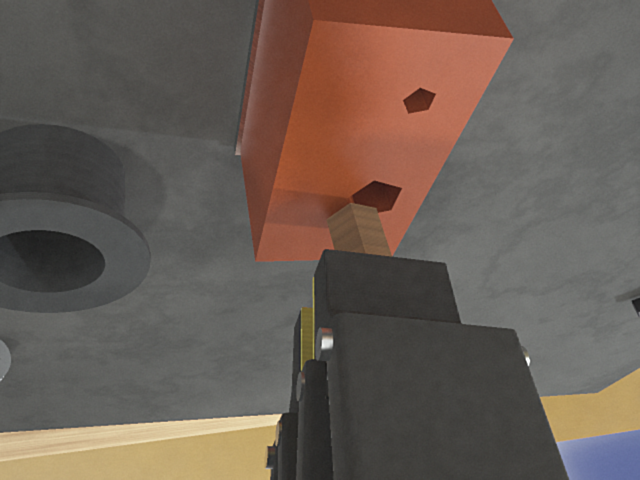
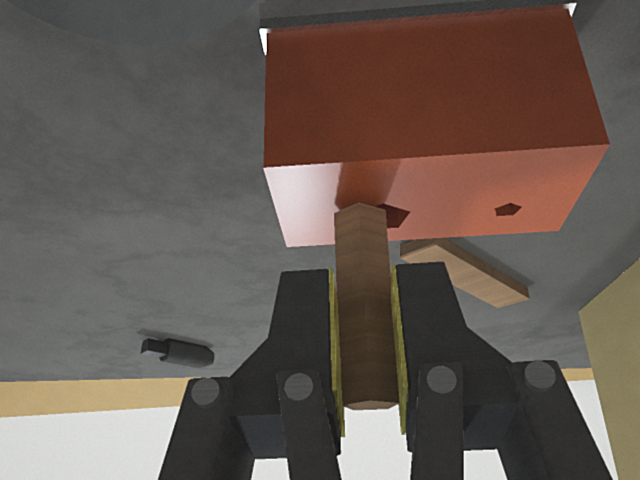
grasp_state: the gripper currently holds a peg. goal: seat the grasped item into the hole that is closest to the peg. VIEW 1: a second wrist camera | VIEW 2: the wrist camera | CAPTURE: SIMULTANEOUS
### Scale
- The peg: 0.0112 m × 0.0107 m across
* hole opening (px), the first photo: (374, 199)
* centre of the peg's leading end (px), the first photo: (351, 218)
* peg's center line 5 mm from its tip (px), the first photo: (357, 236)
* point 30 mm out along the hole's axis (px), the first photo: (410, 321)
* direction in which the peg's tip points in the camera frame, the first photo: [-0.21, -0.81, 0.54]
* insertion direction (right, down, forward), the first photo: [-0.18, -0.81, 0.56]
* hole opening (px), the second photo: (382, 217)
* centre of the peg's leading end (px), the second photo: (359, 215)
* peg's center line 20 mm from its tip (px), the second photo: (364, 301)
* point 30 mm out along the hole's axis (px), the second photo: (393, 346)
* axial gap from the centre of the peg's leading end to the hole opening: 1 mm
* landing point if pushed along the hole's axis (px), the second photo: (359, 210)
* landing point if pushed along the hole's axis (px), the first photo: (350, 214)

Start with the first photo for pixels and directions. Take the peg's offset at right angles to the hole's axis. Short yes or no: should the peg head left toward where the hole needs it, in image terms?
No

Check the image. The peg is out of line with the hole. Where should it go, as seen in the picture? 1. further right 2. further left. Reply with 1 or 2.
1

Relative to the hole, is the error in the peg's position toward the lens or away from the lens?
Away from the lens

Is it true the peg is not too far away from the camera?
No

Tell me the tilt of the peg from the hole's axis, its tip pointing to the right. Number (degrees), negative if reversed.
-2

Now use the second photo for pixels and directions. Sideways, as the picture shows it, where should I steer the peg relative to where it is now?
Further right
